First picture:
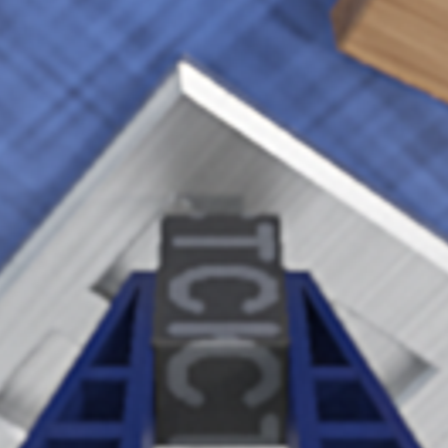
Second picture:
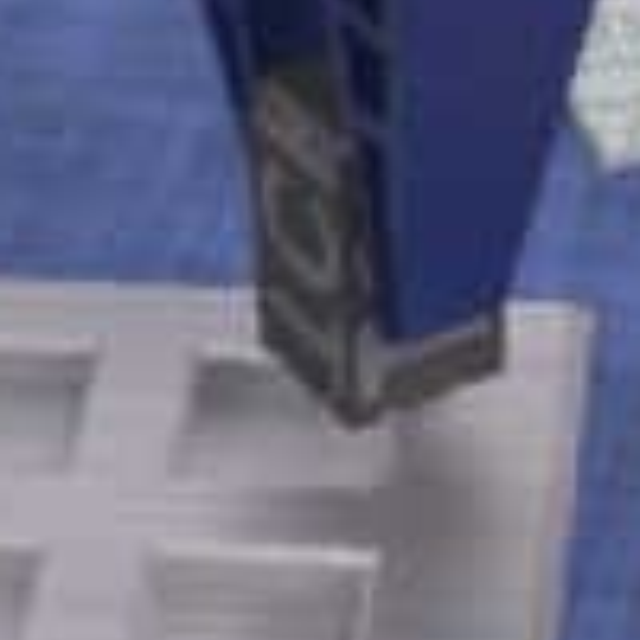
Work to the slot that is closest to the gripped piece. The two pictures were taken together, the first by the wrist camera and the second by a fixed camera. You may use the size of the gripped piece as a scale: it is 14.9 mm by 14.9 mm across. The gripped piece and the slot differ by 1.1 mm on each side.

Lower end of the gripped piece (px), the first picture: (220, 262)
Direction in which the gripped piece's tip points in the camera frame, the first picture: [0.00, -0.43, 0.90]
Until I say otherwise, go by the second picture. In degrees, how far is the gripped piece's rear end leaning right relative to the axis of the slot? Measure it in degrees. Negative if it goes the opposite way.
0
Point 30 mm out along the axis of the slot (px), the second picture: (275, 115)
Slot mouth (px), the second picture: (290, 414)
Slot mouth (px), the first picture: (187, 279)
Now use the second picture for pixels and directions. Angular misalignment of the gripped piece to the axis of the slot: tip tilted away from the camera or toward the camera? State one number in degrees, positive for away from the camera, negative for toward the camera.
0
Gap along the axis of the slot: 5.7 mm
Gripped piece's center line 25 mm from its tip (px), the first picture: (220, 388)
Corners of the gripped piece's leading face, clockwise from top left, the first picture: (160, 212), (280, 212), (278, 310), (162, 310)
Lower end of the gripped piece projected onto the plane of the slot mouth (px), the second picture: (383, 414)
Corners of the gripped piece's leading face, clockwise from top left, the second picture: (259, 345), (410, 287), (505, 374), (351, 435)
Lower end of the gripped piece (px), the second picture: (381, 360)
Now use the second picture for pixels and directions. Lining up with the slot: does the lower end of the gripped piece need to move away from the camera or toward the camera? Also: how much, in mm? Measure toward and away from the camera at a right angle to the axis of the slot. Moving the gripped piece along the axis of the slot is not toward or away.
Away, 0.5 mm
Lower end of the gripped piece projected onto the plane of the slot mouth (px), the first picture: (220, 237)
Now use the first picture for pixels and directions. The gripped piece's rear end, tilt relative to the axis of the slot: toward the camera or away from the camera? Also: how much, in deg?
0°
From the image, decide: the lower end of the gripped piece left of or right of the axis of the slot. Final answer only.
Right
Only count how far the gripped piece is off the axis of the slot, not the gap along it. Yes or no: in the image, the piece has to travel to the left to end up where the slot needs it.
Yes
